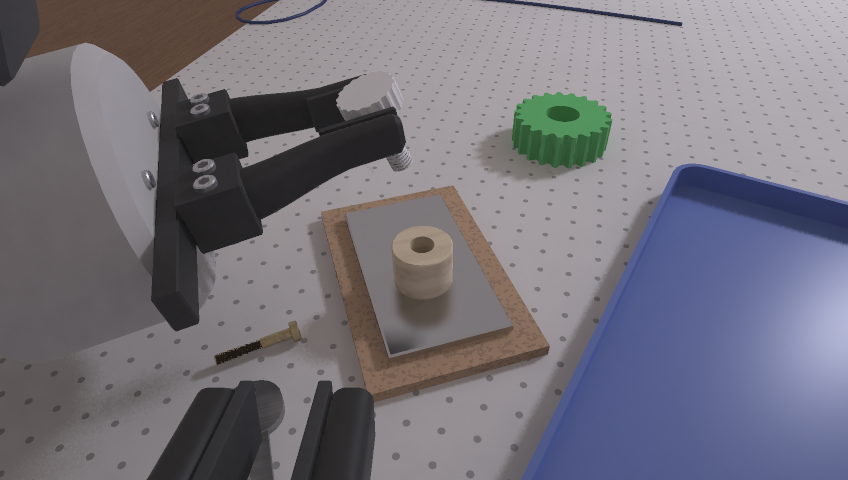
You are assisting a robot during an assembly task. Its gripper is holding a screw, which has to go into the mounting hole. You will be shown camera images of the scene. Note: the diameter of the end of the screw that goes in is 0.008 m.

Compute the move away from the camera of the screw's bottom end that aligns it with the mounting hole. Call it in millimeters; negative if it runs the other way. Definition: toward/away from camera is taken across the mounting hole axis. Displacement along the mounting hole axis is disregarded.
-8.7
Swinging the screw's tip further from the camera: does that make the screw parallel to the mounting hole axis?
No
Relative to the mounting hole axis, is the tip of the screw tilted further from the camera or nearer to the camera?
Further
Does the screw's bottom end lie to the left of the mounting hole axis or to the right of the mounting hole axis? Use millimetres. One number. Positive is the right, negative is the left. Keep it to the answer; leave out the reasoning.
-5.5
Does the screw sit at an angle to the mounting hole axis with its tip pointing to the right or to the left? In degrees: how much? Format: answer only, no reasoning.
19° right
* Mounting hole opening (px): (422,244)
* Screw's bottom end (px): (402,163)
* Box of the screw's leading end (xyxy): [391, 156, 412, 171]
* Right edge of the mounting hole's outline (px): (434,244)
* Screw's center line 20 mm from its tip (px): (378,117)
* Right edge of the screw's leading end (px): (412,160)
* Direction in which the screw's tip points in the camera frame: [0.34, 0.63, 0.70]
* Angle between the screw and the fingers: 77°
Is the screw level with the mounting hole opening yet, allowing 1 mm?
No
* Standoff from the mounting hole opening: 29.4 mm
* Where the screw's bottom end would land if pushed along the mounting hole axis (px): (406,230)
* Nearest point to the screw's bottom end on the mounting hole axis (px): (419,177)
